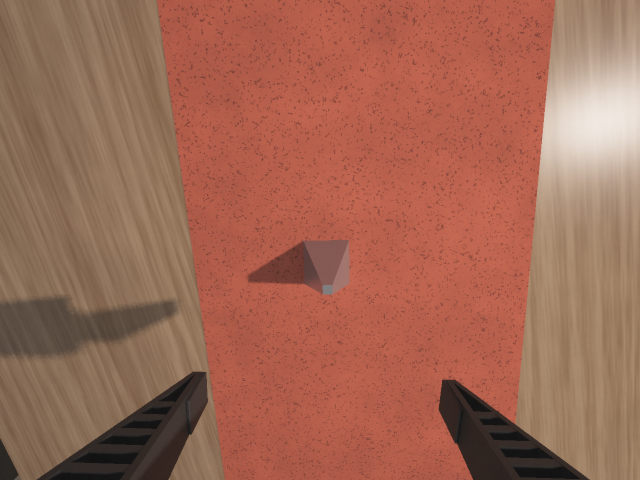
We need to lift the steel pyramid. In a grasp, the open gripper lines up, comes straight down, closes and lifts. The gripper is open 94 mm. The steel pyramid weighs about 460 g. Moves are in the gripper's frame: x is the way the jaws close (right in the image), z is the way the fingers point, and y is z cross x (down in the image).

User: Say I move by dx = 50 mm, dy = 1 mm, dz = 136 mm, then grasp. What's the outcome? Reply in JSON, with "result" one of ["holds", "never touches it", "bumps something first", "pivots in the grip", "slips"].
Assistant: {"result": "bumps something first"}

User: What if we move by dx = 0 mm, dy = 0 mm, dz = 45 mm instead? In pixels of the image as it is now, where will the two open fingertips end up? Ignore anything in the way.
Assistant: (237, 331) and (409, 337)

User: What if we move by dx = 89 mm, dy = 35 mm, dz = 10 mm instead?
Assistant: (413, 446) and (619, 453)

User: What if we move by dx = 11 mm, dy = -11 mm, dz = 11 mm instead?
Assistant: (241, 347) and (458, 354)
